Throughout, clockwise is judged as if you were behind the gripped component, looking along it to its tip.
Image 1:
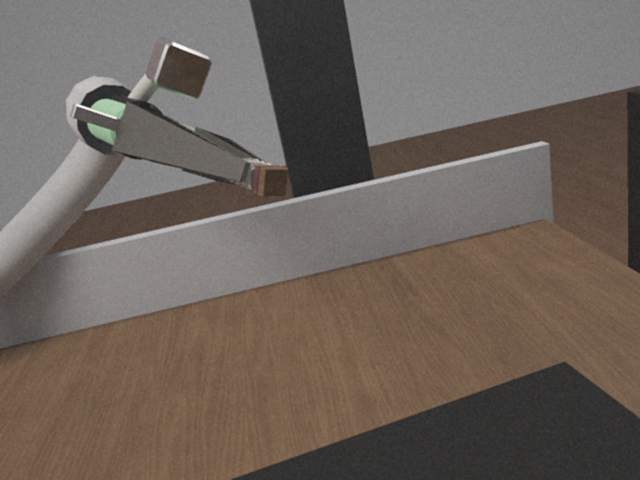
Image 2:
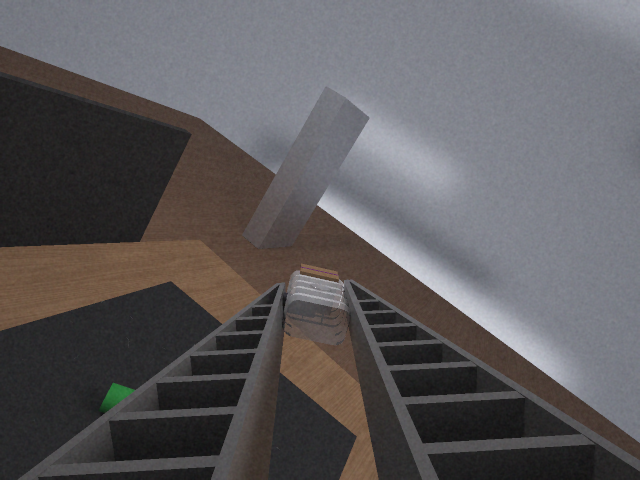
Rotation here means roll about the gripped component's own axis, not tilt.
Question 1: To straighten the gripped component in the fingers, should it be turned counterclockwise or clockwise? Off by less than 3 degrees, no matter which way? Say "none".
Counterclockwise

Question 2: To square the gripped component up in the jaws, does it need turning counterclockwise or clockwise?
Counterclockwise
